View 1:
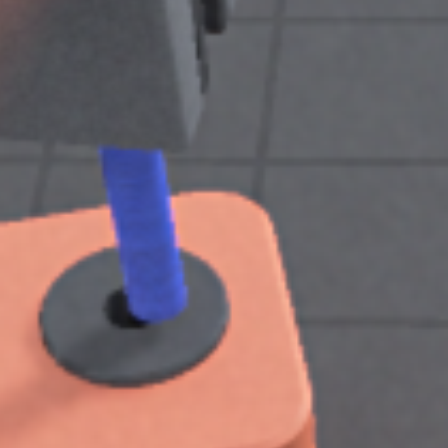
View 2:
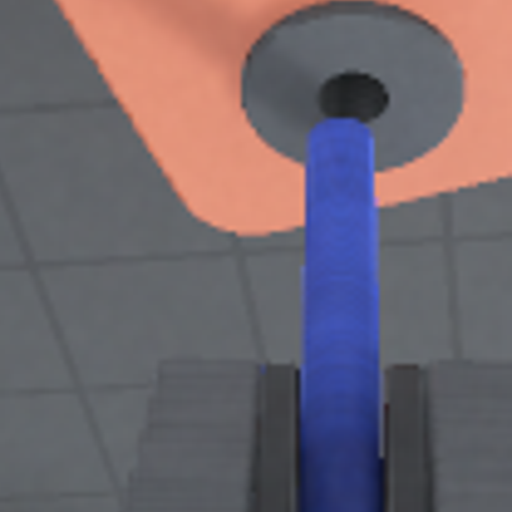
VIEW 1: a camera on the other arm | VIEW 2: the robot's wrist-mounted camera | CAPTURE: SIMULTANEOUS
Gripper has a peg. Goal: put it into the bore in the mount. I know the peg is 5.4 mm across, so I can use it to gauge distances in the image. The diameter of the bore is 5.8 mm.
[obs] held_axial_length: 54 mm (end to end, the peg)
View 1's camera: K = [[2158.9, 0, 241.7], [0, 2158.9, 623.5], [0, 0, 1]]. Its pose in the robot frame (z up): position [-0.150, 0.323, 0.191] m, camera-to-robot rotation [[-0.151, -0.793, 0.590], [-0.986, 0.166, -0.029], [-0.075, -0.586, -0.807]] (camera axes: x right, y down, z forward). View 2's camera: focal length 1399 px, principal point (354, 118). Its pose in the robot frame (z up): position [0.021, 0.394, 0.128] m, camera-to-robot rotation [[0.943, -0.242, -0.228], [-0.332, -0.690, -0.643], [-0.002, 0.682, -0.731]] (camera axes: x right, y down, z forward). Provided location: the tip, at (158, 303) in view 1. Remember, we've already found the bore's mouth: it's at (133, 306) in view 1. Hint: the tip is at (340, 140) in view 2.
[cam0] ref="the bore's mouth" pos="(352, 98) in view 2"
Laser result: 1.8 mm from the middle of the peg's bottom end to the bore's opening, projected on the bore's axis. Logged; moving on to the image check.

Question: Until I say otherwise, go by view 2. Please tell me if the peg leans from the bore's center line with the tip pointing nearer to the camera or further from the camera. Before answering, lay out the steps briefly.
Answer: Tip at (340, 140)
30 mm back along its center line: (341, 453)
If it were straight, that would be at (336, 460)
The difference has a component of 7.6 px nearer to the camera
At about 8.74 px/mm, that's 7.6 / 8.74 = 0.9 mm
Its back end leans asin(0.9 / 30) = 2° that way, so its tip points further from the camera
Answer: further
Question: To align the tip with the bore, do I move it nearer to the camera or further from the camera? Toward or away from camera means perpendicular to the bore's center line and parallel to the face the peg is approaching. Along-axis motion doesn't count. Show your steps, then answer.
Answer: View 2: tip at (340, 140), bore at (352, 98)
View 1: tip at (158, 303), bore at (133, 306)
Let g be the gap along the axis, d the offset away from view 2's camera, and s the offset to the right in view 2
s ≈ -1.0 mm
In view 2 it looks 3.3 mm out along the axis: 0.67 g + 0.74 d = 3.3
In view 1 it looks 0.0 mm out along the axis: 0.71 g - 0.24 d + 0.67 s = 0.0
Solving: g = 1.9 mm, d = 2.8 mm
Answer: nearer
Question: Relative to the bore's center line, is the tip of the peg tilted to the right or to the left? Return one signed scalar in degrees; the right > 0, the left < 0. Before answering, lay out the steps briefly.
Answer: Tip at (340, 140)
30 mm back along its center line: (341, 453)
If it were straight, that would be at (336, 460)
The difference has a component of 5.0 px to the right
At about 15.46 px/mm, that's 5.0 / 15.46 = 0.3 mm
Its back end leans asin(0.3 / 30) = 1° that way, so its tip points to the left
Answer: -1
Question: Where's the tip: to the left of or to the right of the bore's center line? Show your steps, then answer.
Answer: Tip at (340, 140), bore at (352, 98)
Gap along the axis ≈ 1.8 mm
Pushed straight in, it lands at (340, 124)
Its miss has a component of 12.1 px to the left
Scale that way ≈ 12.37 px/mm
Offset = 12.1 / 12.37 = 1.0 mm
Answer: left
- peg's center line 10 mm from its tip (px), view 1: (143, 223)
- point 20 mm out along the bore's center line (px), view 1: (106, 144)
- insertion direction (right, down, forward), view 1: [0.08, 0.59, 0.81]
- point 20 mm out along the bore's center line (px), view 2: (352, 291)
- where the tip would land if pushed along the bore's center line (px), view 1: (160, 317)
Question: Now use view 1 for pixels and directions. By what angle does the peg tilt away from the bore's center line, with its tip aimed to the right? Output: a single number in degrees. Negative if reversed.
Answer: 1
